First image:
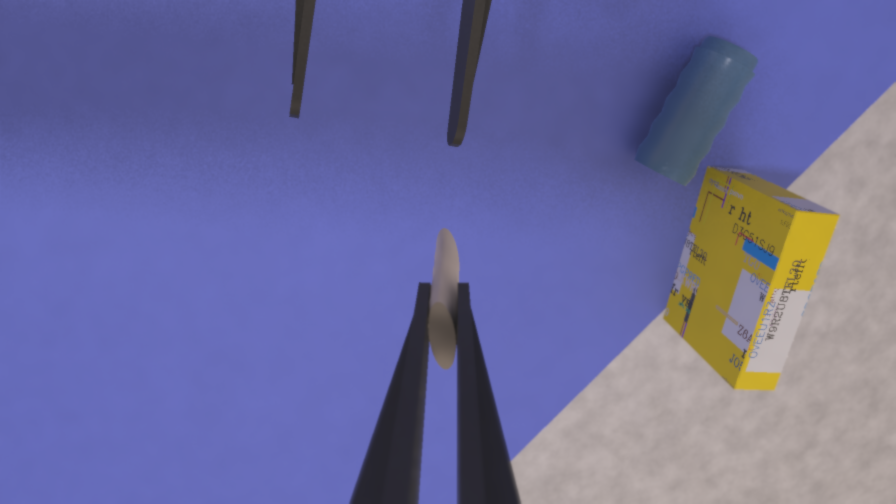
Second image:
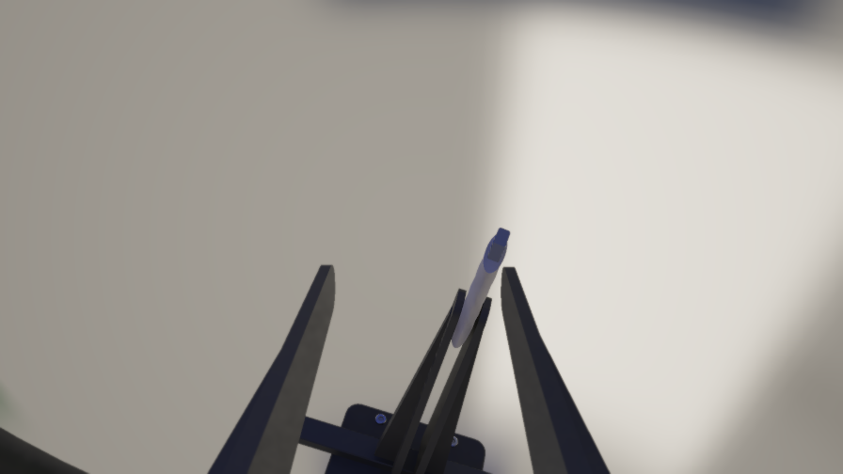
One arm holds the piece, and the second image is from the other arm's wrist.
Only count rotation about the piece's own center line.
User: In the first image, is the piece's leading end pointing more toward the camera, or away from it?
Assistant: Away
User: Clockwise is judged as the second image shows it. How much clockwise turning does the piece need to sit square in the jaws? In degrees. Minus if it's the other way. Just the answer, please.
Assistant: -7
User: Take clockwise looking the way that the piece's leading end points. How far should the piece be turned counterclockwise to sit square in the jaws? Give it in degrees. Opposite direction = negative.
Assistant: -7
